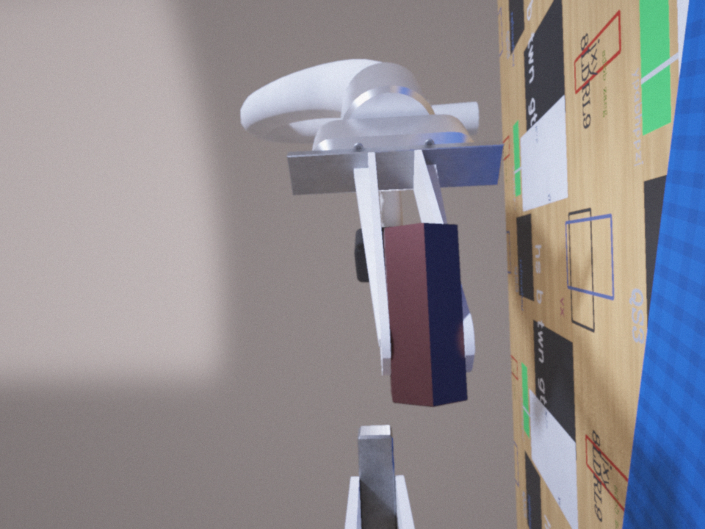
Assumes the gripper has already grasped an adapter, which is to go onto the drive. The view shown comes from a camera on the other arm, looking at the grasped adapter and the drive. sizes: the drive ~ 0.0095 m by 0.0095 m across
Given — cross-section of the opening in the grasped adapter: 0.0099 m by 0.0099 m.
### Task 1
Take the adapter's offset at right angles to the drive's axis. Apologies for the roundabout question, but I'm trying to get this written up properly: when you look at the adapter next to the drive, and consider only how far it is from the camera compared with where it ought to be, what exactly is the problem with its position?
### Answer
It's too close to the camera

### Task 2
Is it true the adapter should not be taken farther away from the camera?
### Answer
No

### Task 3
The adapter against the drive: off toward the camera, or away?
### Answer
toward the camera

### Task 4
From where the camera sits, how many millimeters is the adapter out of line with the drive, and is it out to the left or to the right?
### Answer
14.5 mm, to the right
